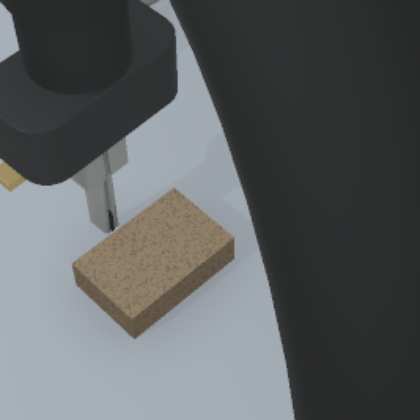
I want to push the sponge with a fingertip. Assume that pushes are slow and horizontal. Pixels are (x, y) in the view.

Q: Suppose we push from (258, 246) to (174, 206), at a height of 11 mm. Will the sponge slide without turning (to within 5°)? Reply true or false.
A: false
